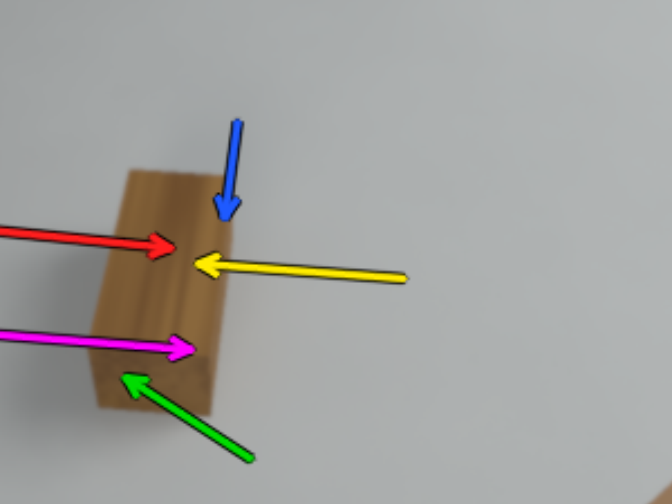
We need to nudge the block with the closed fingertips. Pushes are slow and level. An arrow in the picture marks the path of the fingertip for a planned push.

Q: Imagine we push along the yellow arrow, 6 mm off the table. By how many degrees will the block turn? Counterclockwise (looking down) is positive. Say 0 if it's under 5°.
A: 29
